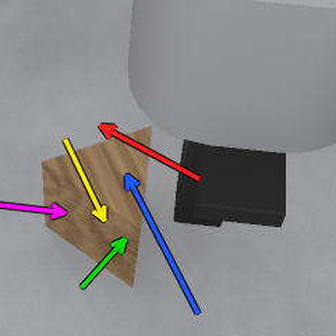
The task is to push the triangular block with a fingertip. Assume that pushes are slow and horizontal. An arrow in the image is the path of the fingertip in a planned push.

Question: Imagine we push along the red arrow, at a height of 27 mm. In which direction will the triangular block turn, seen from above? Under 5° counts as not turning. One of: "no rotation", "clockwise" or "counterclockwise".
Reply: counterclockwise
